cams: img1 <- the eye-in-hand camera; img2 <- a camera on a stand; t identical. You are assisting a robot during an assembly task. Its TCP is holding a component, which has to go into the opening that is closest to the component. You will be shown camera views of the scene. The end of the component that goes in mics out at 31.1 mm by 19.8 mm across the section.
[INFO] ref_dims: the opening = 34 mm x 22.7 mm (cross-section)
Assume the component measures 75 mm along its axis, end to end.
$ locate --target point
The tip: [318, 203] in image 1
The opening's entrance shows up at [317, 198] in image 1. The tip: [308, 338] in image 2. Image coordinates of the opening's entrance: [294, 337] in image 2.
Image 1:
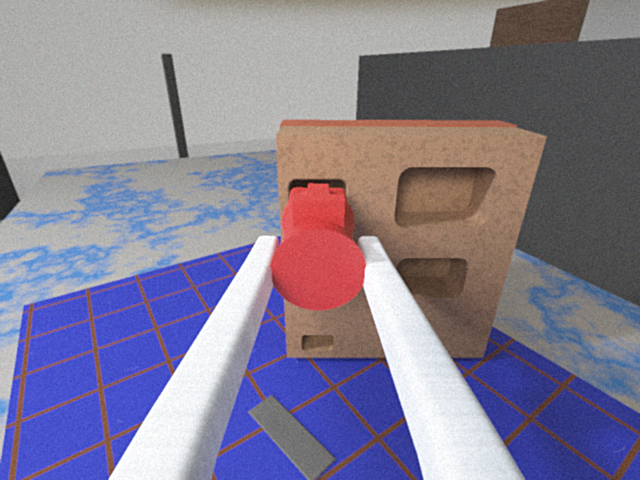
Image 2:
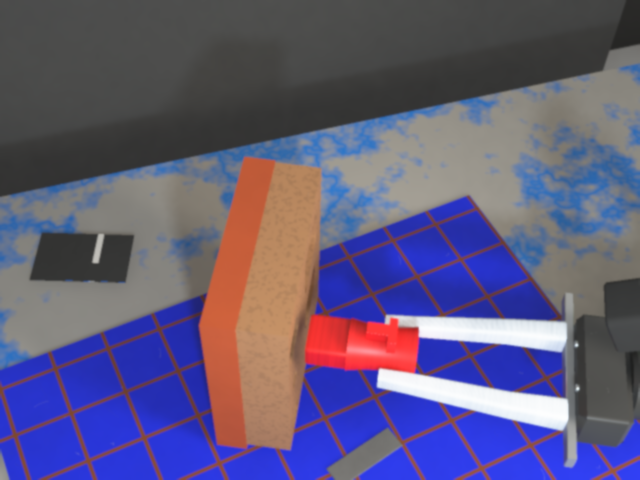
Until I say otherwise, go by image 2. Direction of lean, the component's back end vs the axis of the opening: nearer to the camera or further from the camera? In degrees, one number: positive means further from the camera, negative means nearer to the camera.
0.1
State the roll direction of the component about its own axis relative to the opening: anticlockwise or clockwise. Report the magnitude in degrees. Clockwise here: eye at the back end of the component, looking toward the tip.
0.0 degrees
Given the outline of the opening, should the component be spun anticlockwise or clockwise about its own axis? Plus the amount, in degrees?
0.0 degrees
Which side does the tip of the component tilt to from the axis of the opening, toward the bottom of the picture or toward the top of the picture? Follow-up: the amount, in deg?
0.1 degrees down
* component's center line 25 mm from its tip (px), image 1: [318, 220]
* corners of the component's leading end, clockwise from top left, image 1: [291, 187], [344, 187], [343, 218], [292, 218]
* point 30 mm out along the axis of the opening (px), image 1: [317, 217]
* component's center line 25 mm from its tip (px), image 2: [344, 343]
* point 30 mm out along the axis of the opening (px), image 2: [337, 342]
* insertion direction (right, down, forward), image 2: [-0.99, -0.12, 0.08]
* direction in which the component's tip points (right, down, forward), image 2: [-0.99, -0.12, 0.08]
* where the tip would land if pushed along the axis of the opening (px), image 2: [294, 336]
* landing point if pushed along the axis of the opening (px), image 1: [318, 198]
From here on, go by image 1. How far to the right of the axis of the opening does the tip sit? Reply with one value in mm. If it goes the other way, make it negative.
0
